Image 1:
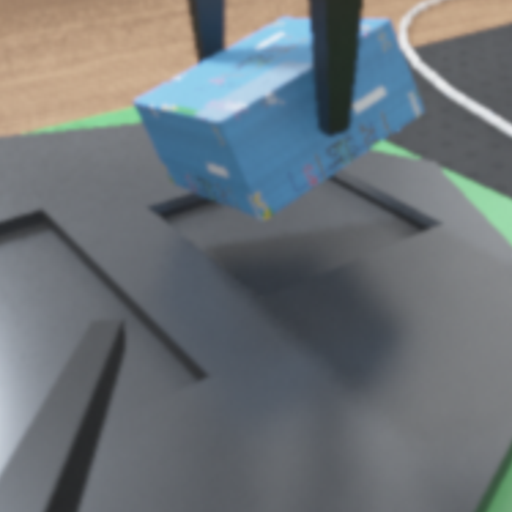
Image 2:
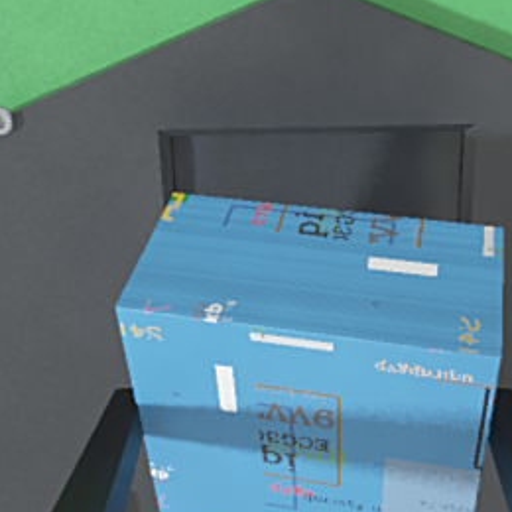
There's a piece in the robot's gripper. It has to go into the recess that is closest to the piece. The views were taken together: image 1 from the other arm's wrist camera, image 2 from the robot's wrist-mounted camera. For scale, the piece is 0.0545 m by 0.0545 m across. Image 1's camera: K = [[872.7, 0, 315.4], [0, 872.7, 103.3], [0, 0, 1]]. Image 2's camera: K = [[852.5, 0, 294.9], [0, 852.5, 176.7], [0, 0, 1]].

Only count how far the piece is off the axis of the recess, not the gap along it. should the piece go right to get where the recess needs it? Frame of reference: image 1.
no

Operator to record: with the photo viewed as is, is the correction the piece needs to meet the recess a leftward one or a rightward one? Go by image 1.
Leftward

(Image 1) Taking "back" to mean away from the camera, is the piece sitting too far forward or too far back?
too far forward

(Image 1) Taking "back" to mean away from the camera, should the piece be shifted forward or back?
back

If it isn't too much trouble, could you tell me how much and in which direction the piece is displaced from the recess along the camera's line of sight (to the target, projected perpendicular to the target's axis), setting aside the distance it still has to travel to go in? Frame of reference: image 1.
2 mm toward the camera

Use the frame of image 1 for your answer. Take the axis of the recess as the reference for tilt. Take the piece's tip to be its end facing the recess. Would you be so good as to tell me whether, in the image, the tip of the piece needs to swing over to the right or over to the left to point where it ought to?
It needs to swing 20.1° over to the left.

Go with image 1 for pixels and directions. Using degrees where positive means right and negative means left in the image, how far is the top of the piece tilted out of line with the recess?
-20.1°

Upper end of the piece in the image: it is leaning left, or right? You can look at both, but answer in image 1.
left
